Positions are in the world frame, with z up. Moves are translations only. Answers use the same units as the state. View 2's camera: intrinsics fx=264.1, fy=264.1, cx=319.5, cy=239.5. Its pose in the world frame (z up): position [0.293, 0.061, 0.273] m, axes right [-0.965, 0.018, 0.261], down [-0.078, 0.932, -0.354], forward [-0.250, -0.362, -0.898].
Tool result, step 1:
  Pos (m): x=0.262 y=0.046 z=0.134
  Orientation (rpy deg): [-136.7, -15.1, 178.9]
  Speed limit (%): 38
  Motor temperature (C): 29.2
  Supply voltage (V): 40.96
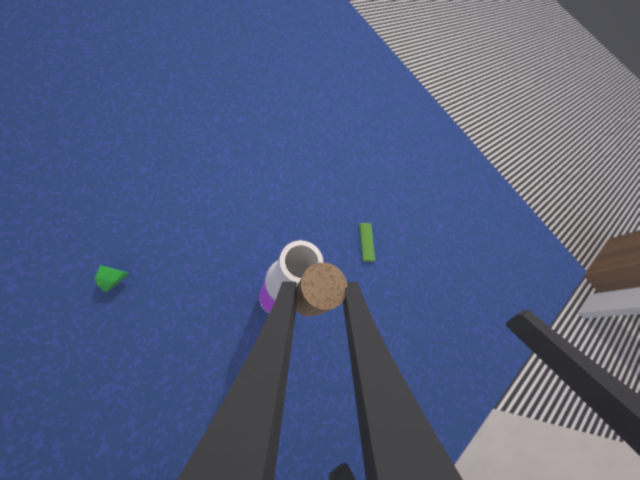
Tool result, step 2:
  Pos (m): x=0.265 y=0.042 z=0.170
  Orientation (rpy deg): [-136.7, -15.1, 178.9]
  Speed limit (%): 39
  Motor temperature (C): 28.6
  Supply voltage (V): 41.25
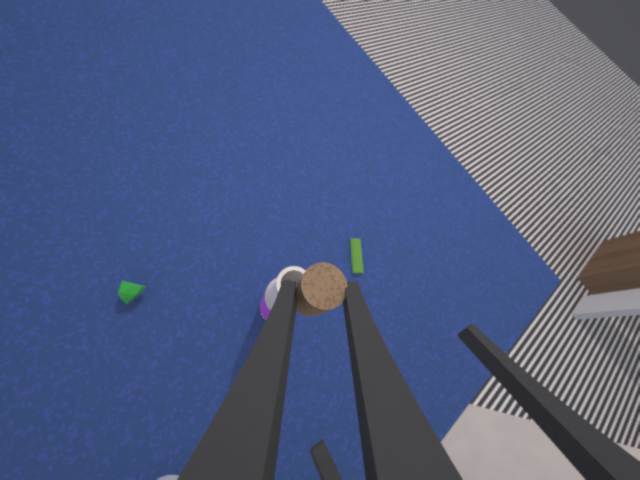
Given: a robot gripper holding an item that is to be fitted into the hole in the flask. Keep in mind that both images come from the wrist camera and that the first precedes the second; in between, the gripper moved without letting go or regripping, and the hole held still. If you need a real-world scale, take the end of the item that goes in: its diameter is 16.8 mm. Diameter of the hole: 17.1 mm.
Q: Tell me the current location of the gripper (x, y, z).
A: x=0.265 y=0.042 z=0.170
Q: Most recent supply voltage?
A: 41.25 V
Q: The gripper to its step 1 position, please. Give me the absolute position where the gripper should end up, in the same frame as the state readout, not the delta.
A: x=0.262 y=0.046 z=0.134
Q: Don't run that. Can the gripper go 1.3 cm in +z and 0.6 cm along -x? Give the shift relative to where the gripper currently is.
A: x=-0.006 y=0.000 z=0.013
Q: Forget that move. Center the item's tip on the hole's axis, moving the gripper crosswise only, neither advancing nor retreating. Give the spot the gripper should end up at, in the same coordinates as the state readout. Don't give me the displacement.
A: x=0.265 y=0.026 z=0.170
